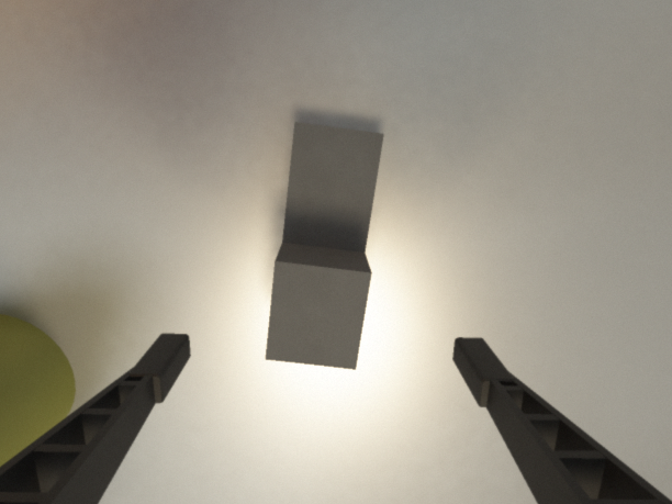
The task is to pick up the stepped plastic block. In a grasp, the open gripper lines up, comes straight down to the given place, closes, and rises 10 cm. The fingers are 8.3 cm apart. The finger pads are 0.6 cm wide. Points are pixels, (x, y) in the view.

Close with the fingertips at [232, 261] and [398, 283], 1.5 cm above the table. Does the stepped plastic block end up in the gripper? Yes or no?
Yes
